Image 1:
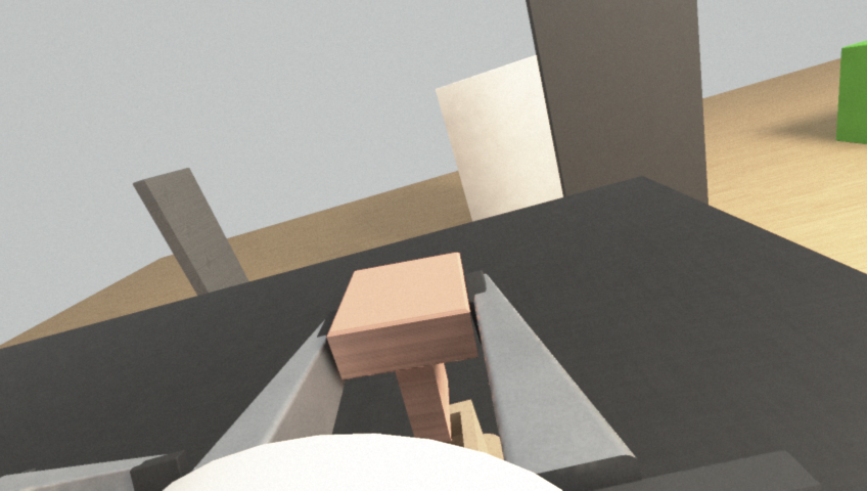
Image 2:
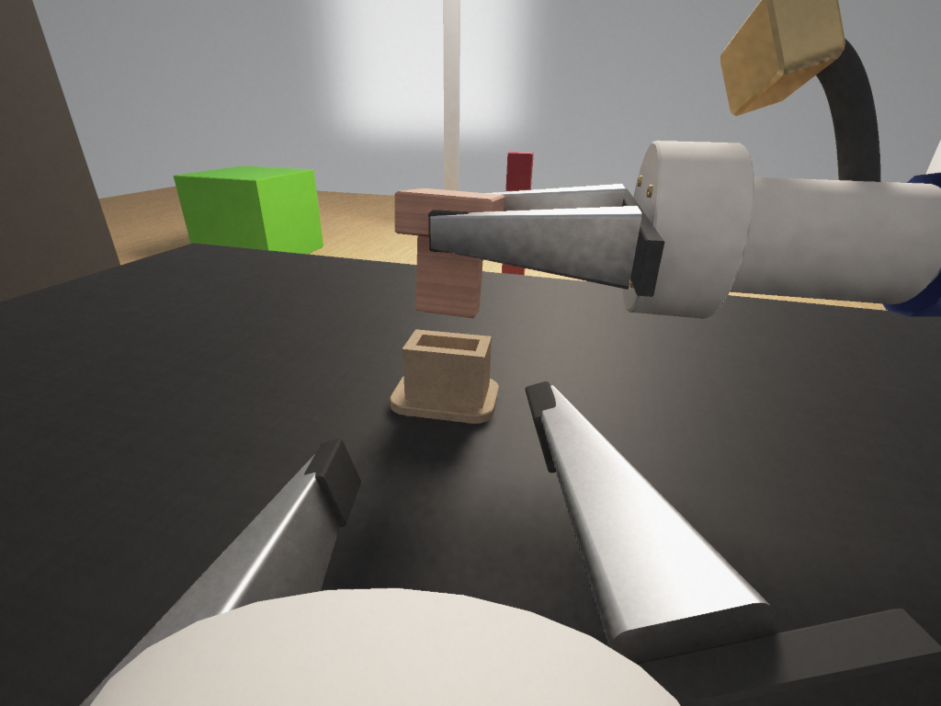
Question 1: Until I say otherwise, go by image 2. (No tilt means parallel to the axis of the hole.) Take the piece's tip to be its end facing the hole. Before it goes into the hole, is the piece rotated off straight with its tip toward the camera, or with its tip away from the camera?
It's rotated with its tip toward the camera.
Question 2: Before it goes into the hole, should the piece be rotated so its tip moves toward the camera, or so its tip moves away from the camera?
It should be rotated so its tip moves away from the camera.
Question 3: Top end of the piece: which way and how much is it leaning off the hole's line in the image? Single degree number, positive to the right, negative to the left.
3.2°
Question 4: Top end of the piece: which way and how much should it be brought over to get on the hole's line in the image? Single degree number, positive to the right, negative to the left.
-3.2°
